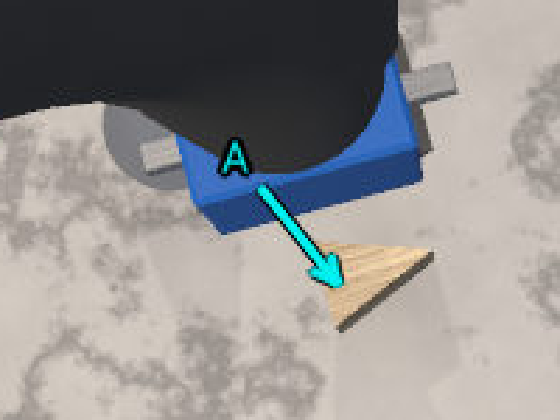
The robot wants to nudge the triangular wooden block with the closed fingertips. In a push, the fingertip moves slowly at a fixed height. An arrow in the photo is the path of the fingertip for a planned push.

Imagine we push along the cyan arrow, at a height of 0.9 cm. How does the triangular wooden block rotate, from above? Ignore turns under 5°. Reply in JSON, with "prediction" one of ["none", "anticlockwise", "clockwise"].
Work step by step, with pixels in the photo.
The push goes from (262, 189) to (336, 282).
In the photo, it goes mostly down.
The center of mass is at (361, 277).
The push's line passes left of the center of mass.
Pushing down, left of the center of mass, turns it counterclockwise.
Answer: {"prediction": "anticlockwise"}
